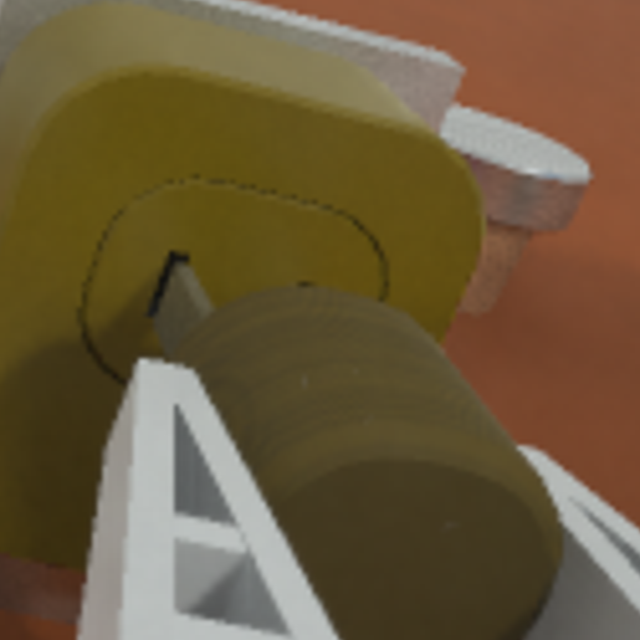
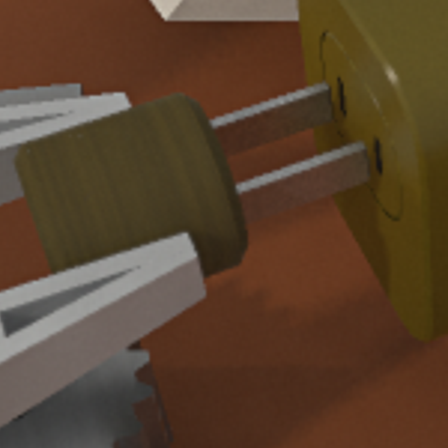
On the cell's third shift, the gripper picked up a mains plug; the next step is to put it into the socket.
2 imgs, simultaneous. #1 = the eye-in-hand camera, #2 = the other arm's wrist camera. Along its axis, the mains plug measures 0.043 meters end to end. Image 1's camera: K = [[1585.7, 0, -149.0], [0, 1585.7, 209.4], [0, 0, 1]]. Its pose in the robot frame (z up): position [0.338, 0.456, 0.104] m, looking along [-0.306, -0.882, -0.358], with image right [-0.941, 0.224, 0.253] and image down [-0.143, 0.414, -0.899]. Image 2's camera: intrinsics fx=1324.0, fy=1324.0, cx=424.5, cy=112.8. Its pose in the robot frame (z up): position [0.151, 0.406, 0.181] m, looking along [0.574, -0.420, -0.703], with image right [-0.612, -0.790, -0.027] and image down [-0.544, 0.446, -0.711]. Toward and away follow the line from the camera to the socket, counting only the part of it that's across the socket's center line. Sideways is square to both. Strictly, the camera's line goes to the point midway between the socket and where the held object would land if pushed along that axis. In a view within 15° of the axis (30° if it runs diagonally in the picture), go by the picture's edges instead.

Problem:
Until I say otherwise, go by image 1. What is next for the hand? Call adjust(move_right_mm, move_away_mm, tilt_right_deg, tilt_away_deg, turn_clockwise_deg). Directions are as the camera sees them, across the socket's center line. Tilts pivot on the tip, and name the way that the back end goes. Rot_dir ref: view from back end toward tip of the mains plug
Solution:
adjust(0.1, 0.0, 0, 0, 0)
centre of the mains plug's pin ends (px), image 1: (236,309)
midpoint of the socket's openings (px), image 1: (233,301)
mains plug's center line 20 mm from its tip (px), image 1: (296,418)
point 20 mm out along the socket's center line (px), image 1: (292,407)
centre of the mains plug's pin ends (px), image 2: (348,129)
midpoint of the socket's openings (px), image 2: (359,125)
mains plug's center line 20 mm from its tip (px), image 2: (209,178)
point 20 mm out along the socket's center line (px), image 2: (221,174)
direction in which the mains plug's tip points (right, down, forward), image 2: [0.90, -0.32, 0.28]
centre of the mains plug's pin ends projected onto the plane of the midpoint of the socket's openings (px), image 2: (359,126)
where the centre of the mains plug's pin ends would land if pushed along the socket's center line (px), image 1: (232,302)
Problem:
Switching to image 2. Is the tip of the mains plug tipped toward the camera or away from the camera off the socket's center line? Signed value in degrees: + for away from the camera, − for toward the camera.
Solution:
0
